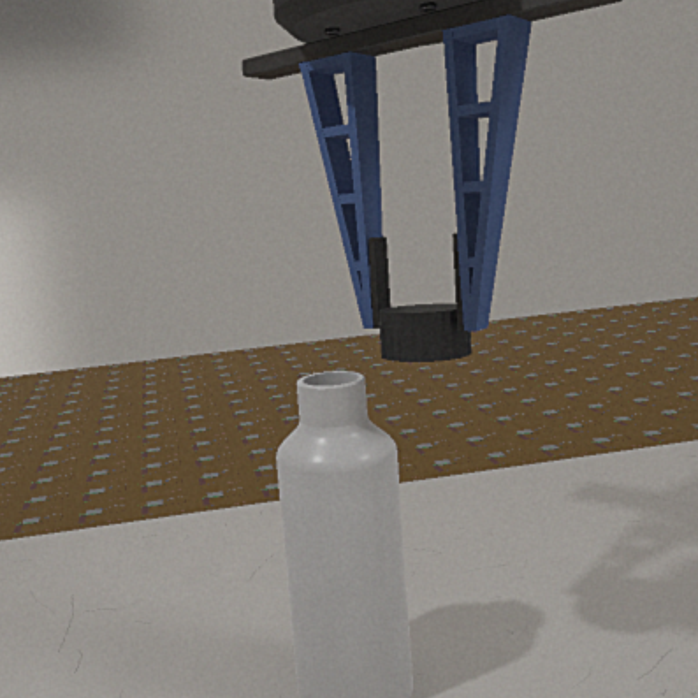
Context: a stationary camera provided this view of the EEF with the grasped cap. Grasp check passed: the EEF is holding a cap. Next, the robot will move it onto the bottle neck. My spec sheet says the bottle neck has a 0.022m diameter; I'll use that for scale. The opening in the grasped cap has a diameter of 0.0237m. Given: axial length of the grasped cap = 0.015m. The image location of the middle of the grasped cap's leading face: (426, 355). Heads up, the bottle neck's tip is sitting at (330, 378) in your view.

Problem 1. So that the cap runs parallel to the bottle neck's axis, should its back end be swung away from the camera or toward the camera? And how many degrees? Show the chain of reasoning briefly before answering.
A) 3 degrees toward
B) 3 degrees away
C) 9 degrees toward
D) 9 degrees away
If it were straight, the cap would be seen about 78° from end-on
It's seen about 81° from end-on
Its back end leans 81 - 78 = 3° away from the camera, so its leading end points toward the camera
Answer: A
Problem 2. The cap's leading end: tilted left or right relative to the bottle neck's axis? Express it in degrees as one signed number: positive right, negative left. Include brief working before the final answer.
Leading end at (426, 355)
10 mm back along its center line: (424, 323)
If it were straight, that would be at (424, 324)
The difference has a component of 0.4 px right
At about 3.2 px/mm, that's 0.4 / 3.2 = 0.1 mm
Its back end leans asin(0.1 / 10) = 1° that way, so its leading end points left
Answer: -1
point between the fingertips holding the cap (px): (423, 328)
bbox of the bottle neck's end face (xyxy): [298, 371, 362, 387]
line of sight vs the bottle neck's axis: 76 degrees
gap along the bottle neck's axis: 6.0 mm
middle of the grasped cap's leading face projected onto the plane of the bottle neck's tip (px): (427, 373)
